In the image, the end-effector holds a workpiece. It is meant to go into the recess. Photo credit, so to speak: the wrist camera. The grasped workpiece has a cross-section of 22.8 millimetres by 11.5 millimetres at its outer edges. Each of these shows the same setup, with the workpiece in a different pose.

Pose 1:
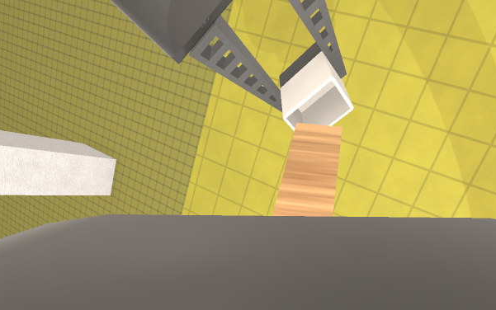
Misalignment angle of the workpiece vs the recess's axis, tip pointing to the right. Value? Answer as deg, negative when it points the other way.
14

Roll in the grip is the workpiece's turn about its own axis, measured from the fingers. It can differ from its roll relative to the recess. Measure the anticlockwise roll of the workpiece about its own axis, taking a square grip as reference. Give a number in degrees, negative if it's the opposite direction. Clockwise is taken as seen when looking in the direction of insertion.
0

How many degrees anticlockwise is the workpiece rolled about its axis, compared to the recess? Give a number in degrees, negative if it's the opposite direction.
-39

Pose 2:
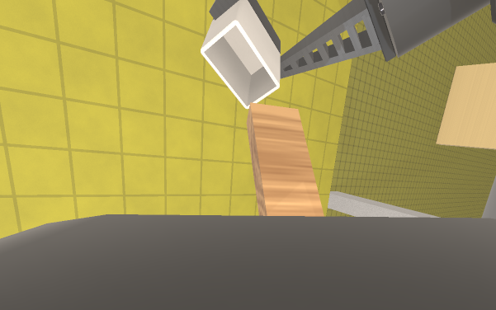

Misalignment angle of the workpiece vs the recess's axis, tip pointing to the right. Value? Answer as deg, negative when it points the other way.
-10

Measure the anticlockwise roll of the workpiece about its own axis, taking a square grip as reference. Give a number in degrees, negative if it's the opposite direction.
-17

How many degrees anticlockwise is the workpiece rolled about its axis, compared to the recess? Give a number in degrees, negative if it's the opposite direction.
42

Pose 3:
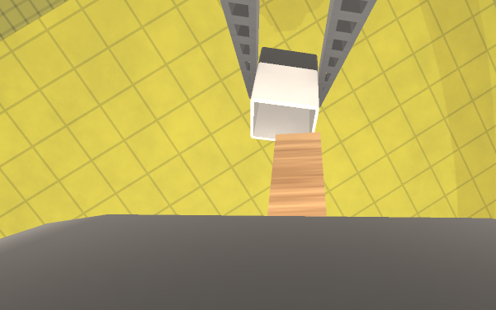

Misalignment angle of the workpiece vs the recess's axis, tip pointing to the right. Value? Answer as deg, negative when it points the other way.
-1

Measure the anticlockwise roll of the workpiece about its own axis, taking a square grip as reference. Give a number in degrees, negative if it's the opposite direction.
4

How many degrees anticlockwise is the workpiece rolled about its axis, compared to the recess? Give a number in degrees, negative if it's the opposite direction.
11

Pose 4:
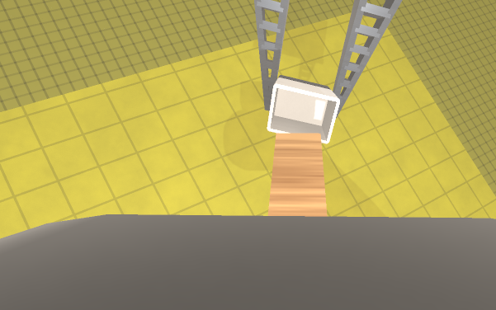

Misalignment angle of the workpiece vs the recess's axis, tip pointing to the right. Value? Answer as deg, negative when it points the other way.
1

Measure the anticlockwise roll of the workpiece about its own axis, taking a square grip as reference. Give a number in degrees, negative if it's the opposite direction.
0

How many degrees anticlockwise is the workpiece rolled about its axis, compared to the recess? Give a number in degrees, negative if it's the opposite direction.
12

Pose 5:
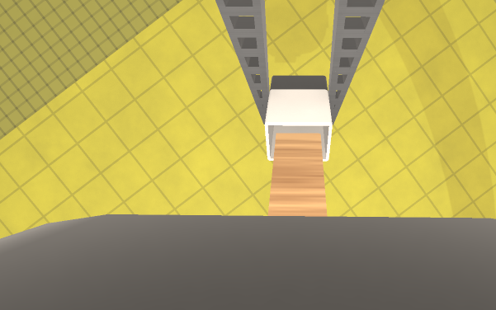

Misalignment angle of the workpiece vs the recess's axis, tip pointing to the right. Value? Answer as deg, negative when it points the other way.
0

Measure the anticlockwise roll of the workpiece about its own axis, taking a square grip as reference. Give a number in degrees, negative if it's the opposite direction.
0

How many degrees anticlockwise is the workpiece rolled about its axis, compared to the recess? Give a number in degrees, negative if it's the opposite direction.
0

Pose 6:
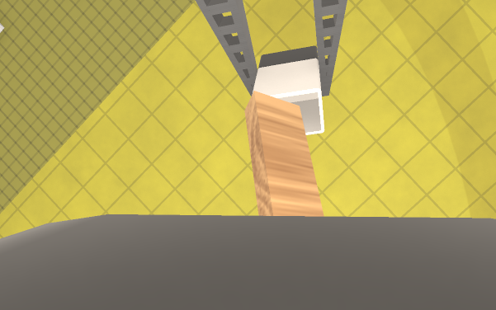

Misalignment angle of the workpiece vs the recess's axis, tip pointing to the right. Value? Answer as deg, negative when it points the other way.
-12

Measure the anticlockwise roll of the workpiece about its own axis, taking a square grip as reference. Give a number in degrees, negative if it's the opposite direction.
-30

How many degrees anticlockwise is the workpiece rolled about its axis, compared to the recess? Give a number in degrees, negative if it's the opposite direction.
-37

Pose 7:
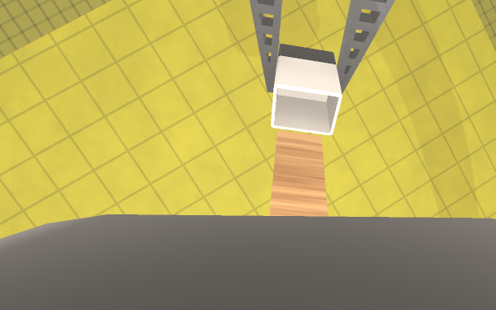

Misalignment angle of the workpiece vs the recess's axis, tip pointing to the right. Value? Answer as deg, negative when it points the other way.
0

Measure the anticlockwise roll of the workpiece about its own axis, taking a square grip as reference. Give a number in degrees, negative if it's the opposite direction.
-8

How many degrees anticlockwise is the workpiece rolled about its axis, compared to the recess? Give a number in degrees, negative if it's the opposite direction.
0

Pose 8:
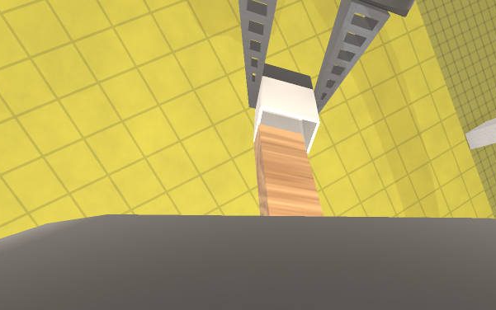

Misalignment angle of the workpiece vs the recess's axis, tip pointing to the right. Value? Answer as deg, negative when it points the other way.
-5

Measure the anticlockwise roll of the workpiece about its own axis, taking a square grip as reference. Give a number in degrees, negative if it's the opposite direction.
-19

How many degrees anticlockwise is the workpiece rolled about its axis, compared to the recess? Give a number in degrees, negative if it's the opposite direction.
-3
